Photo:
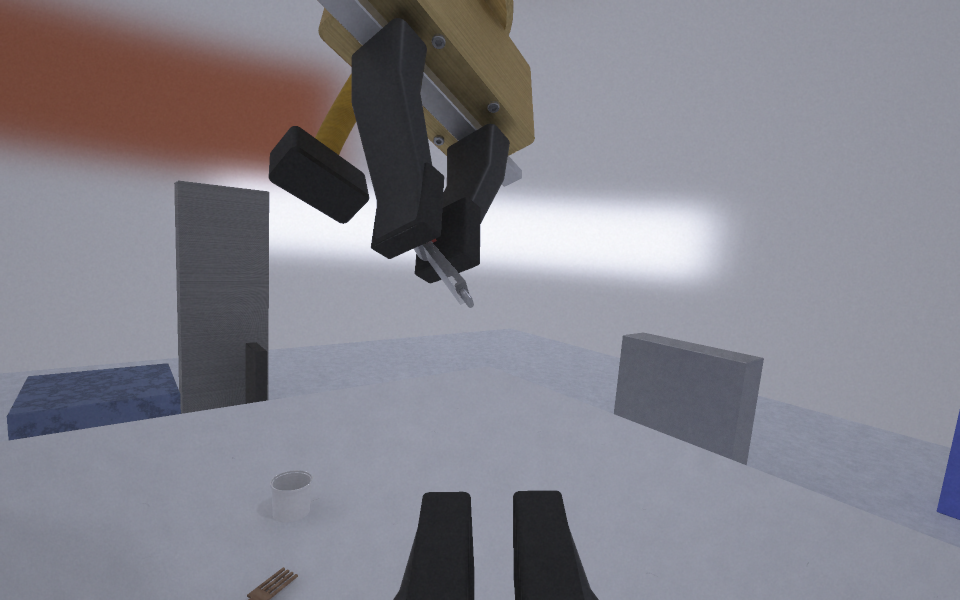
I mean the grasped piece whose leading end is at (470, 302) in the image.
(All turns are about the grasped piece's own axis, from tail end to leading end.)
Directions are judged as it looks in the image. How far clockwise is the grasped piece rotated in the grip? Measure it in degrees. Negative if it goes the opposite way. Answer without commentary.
30

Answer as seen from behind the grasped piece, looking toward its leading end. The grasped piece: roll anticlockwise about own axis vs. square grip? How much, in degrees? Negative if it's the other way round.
30
